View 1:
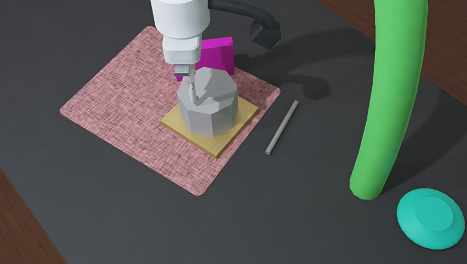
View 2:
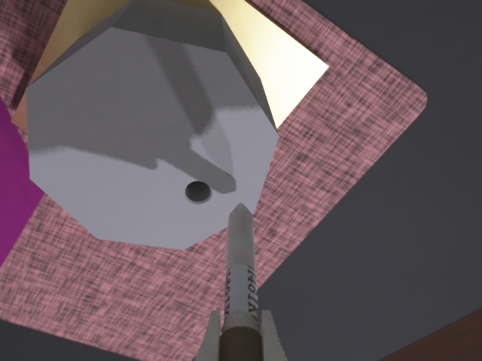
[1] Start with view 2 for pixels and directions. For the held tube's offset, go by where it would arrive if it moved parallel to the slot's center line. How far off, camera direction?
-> 1 mm too far from the camera.
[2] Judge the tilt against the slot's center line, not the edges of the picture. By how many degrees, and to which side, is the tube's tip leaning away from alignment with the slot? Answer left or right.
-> 3.9 degrees, right
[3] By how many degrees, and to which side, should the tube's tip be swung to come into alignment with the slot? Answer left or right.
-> 3.9 degrees, left
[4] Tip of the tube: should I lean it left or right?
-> Left.
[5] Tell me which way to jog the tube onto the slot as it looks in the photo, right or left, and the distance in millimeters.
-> Left, 15 millimeters
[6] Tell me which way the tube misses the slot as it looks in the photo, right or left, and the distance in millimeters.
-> Right, 15 millimeters
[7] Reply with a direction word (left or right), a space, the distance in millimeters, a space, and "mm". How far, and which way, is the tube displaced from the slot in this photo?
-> right 15 mm
